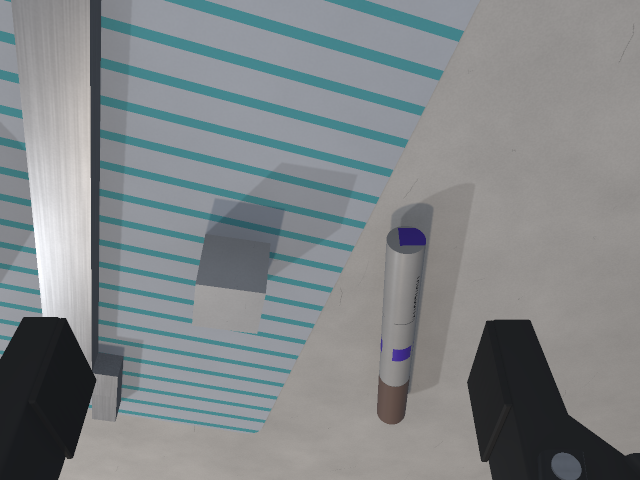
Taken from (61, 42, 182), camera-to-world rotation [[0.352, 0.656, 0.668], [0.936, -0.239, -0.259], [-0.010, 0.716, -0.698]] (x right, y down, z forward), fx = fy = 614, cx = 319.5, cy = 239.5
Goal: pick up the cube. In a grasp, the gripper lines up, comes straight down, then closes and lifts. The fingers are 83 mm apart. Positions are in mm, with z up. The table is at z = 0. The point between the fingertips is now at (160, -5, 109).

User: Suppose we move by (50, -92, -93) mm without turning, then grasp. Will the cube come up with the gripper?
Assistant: No.

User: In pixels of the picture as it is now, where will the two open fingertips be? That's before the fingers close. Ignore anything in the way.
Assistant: (32, 268) and (234, 269)

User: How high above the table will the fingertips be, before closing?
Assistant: 16 mm
